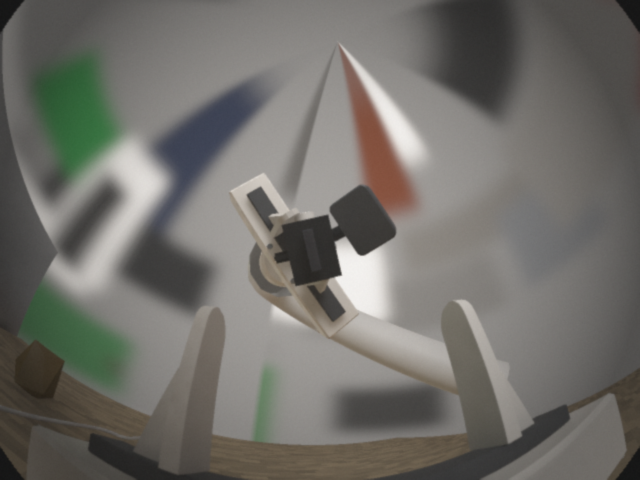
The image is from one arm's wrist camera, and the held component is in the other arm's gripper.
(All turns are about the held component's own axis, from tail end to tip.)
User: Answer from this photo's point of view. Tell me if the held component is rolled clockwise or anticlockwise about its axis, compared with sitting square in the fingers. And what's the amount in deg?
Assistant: 21 degrees clockwise
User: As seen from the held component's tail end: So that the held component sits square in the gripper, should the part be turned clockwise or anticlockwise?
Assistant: Clockwise
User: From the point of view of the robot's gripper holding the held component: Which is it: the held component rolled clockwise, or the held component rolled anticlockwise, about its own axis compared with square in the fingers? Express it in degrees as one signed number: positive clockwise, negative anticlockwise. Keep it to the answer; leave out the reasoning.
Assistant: -21
